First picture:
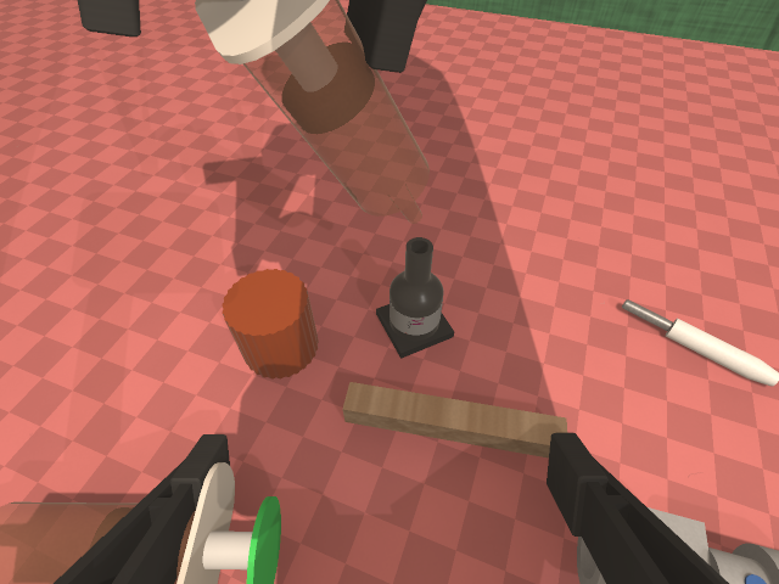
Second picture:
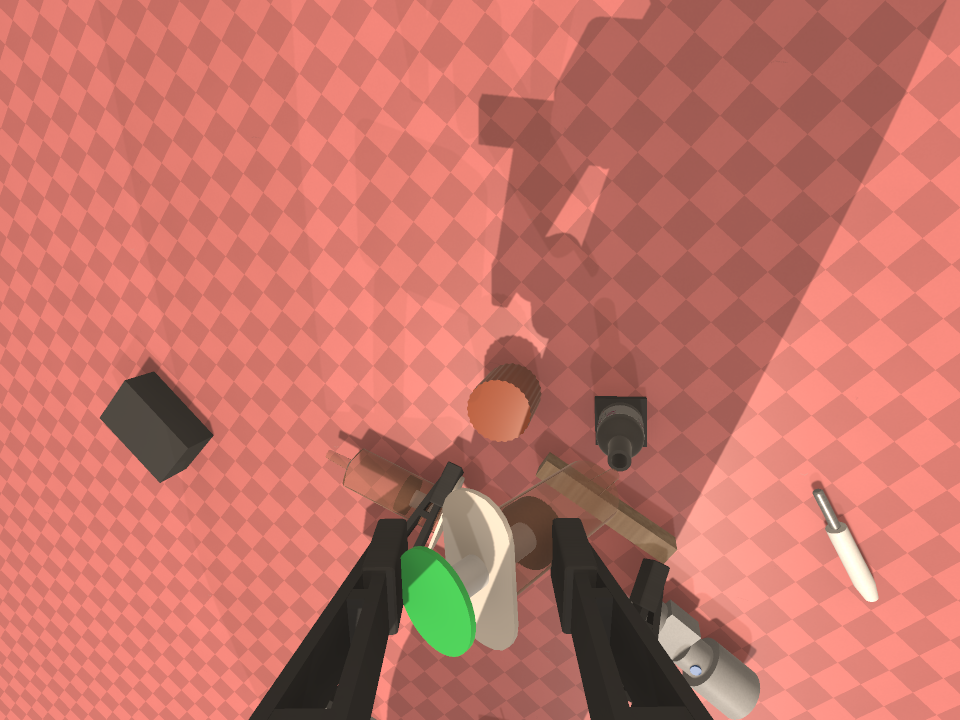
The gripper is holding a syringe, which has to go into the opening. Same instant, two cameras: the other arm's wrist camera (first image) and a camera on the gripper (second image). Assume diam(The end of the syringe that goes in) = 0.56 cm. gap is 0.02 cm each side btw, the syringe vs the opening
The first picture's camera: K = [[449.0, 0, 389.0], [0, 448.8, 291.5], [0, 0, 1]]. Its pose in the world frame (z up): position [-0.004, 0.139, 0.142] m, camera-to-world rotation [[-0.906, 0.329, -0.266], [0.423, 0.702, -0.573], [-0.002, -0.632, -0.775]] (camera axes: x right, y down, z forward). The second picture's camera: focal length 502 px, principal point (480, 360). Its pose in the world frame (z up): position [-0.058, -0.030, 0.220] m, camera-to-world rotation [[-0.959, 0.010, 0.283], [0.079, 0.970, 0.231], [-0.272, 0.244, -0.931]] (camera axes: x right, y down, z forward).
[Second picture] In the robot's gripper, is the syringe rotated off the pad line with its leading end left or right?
Right

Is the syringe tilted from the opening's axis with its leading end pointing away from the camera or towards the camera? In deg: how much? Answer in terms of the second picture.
1° away

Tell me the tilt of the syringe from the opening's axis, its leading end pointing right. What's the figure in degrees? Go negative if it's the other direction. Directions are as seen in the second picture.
27

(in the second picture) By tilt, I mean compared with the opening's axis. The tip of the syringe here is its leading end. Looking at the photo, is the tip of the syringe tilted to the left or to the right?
To the right.

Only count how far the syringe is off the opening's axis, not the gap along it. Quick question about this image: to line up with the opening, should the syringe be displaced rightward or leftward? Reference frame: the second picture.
It should be displaced rightward.

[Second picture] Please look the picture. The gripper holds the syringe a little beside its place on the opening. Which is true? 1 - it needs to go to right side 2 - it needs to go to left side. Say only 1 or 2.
1

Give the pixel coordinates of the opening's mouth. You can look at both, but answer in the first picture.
(419, 246)

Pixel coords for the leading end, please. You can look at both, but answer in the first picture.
(415, 217)

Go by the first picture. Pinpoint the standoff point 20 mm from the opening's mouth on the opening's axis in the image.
(423, 195)

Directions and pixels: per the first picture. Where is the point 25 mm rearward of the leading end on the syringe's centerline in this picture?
(376, 159)

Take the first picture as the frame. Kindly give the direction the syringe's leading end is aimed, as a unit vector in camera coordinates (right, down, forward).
[0.43, 0.44, 0.79]

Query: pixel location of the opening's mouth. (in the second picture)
(619, 460)

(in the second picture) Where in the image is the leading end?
(613, 474)

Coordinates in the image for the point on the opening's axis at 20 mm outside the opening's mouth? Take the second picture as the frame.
(618, 486)

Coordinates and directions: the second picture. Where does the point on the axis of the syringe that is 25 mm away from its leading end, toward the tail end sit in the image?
(573, 502)

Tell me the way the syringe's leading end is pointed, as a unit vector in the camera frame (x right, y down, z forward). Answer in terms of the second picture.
[0.68, -0.19, 0.71]

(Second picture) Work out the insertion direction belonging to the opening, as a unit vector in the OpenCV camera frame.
[0.27, -0.24, 0.93]

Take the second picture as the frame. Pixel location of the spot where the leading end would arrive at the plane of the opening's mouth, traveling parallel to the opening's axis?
(614, 459)

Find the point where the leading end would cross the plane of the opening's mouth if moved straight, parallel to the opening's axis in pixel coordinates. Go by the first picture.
(413, 247)

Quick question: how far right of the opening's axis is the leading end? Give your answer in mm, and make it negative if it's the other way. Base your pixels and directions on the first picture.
-2

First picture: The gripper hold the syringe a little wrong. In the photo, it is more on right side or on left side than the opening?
Left side
